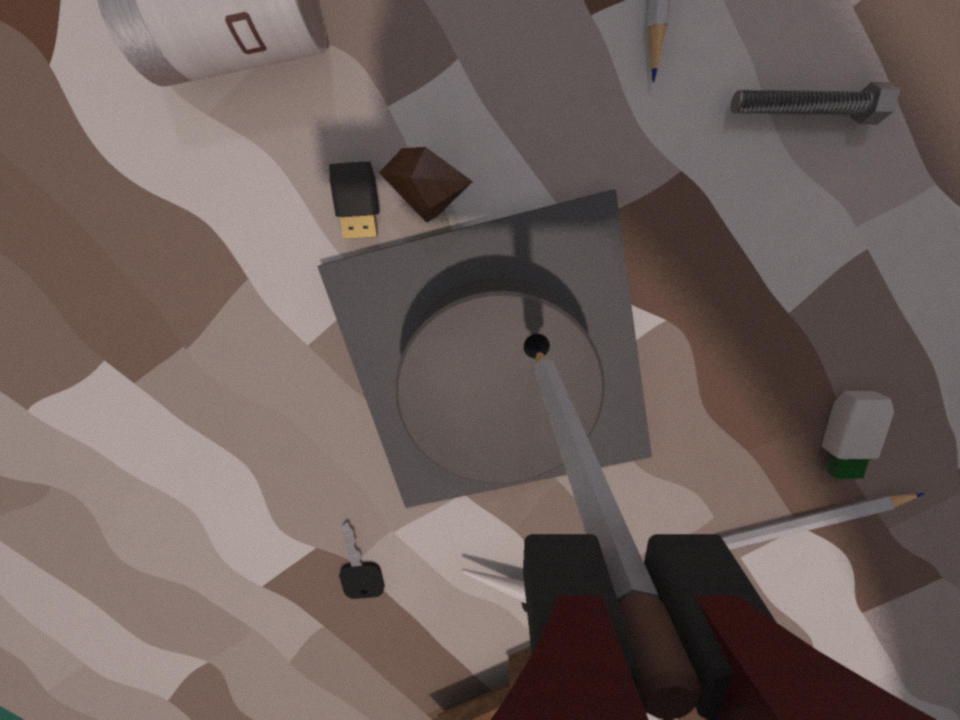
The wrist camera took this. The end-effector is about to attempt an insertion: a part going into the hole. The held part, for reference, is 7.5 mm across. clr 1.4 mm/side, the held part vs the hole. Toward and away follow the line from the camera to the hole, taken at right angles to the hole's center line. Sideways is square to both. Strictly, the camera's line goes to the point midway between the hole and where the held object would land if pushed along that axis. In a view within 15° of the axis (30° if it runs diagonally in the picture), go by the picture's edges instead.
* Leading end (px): (537, 351)
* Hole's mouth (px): (536, 346)
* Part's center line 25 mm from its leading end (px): (547, 376)
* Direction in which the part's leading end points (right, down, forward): [0.00, -0.34, 0.94]
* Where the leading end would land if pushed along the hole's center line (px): (535, 344)
